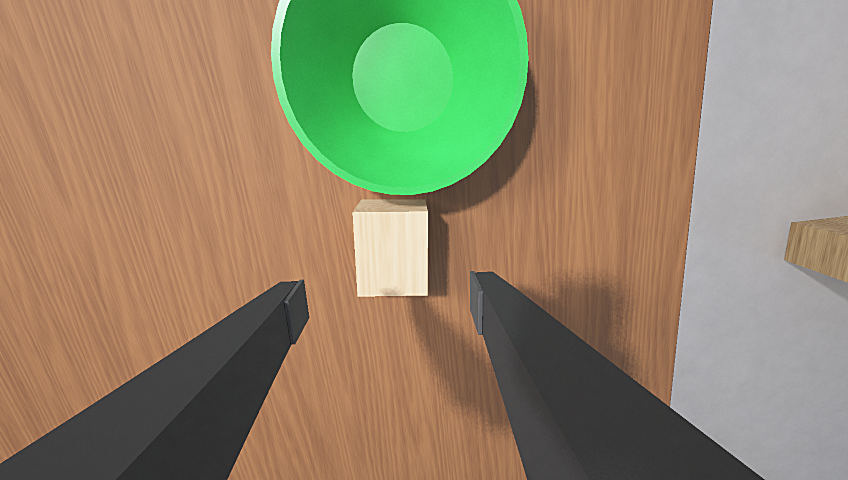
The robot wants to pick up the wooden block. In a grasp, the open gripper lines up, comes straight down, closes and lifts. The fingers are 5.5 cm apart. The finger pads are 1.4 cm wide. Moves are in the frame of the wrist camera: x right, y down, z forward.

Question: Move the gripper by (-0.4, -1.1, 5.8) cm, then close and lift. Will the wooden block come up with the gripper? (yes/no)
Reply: no

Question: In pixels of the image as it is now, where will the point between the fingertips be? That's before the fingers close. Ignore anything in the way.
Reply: (391, 255)

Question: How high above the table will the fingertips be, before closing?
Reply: 3.8 cm

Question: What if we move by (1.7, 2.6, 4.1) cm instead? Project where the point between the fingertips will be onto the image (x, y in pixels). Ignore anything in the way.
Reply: (434, 338)

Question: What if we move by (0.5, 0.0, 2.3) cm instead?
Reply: (405, 286)

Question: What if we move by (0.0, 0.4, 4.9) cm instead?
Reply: (398, 286)

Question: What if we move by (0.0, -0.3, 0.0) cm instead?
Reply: (388, 284)

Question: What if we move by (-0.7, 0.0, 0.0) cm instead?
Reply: (366, 294)

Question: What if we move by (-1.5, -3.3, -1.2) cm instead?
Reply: (336, 192)

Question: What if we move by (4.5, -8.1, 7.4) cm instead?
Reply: (486, 124)

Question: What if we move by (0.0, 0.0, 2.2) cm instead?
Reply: (394, 286)
